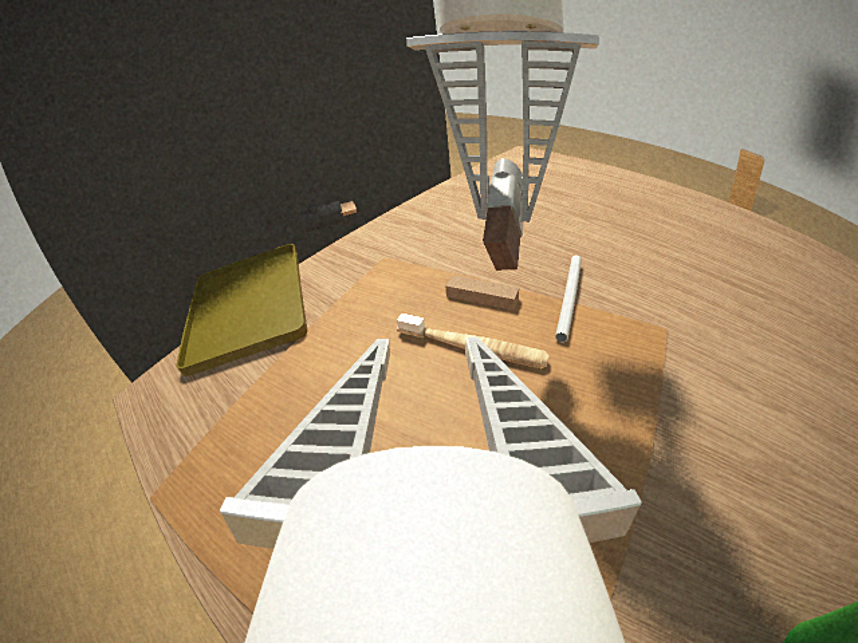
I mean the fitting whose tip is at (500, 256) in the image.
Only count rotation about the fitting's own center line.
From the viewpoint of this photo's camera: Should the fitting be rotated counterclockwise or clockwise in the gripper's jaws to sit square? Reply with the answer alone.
Clockwise

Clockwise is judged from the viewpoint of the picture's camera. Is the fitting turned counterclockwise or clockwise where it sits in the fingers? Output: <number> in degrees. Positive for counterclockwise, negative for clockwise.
11

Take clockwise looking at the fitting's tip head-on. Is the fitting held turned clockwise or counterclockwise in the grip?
Counterclockwise
